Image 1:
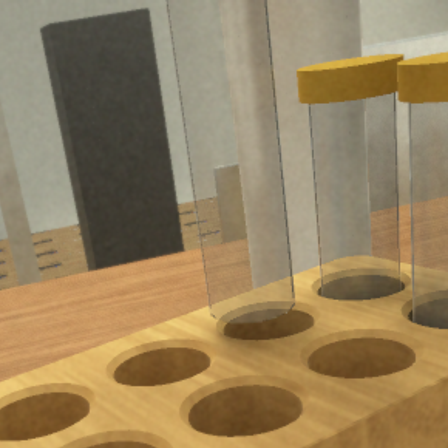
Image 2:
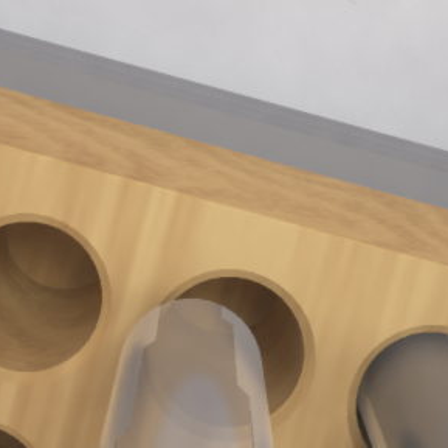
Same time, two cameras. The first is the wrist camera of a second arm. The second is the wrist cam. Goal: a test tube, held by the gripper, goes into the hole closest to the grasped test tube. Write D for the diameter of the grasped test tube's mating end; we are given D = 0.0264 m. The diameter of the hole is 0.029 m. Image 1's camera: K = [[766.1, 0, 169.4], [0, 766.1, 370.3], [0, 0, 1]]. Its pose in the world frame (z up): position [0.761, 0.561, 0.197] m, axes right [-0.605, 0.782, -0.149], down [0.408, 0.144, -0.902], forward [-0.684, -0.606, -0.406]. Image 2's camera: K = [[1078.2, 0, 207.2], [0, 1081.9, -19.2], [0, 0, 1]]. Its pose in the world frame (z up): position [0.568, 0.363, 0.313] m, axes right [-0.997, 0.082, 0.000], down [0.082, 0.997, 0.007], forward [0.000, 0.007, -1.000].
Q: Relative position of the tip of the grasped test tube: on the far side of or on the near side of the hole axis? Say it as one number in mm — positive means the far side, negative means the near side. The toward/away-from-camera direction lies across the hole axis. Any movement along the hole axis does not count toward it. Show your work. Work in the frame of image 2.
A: Image 2: tip at (190, 368), hole at (229, 355)
Image 1: tip at (252, 309), hole at (267, 319)
Let g be the gap along the axis, d the offset away from image 2's camera, and s the offset to the right in image 2
s ≈ -7.3 mm
In image 2 it looks 1.8 mm out along the axis: 0.33 g + 0.94 d + 0.05 s = 1.8
In image 1 it looks 3.6 mm out along the axis: 0.93 g - 0.22 d + 0.29 s = 3.6
Solving: g = 6.2 mm, d = 0.1 mm
=> 0.1
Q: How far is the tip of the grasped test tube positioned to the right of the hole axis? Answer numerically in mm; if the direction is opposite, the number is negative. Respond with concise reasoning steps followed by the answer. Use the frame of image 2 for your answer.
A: Tip at (190, 368), hole at (229, 355)
Gap along the axis ≈ 6.1 mm
Pushed straight in, it lands at (191, 356)
Its miss has a component of 38.1 px left
Scale that way ≈ 5.25 px/mm
Offset = 38.1 / 5.25 = 7.3 mm
=> -7.3
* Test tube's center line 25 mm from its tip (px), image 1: (243, 229)
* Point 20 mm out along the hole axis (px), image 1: (261, 258)
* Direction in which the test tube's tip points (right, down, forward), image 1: [0.15, 0.90, 0.40]
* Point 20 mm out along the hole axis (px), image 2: (231, 396)
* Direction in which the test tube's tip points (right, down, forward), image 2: [0.00, 0.00, 1.00]
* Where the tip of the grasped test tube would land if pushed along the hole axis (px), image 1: (254, 327)
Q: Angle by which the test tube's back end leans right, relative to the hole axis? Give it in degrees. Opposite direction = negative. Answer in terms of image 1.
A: 0
